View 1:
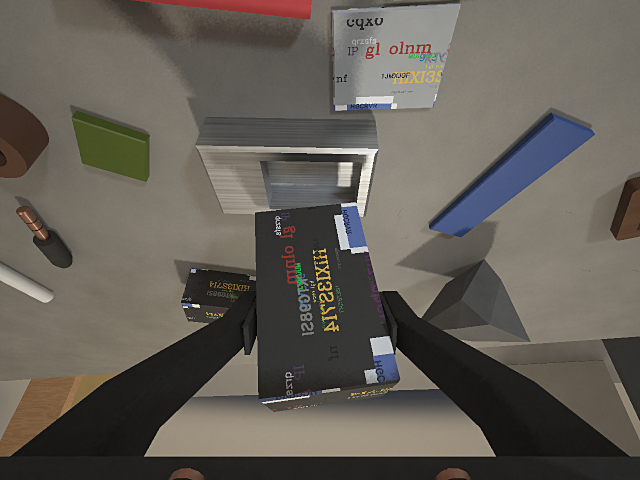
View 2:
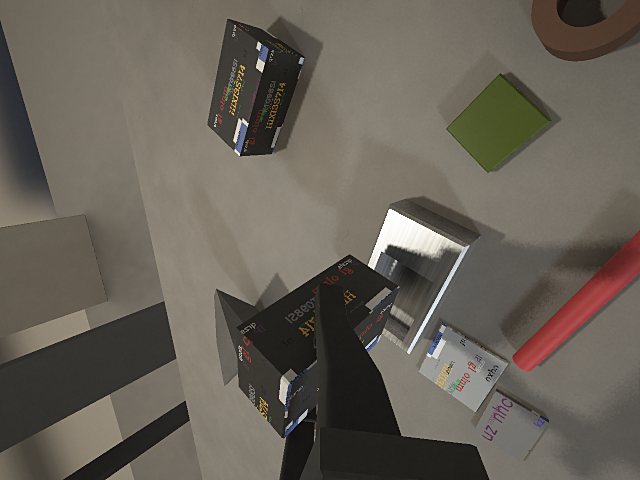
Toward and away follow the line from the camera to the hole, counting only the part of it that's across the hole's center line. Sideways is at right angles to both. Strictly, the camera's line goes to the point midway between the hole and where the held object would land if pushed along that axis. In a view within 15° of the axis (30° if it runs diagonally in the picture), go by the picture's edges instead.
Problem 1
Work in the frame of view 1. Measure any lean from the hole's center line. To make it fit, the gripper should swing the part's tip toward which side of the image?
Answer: Right

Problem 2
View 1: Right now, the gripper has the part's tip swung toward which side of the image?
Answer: Left

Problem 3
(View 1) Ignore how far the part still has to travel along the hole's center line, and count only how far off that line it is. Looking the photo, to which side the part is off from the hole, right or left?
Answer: Left

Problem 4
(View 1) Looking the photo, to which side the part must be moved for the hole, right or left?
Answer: Right

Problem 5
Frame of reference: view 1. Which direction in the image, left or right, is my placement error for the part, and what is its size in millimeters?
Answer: Left, 1.0 mm

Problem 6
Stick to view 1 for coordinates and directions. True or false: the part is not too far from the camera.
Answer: False

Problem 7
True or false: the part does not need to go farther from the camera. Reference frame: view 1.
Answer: True
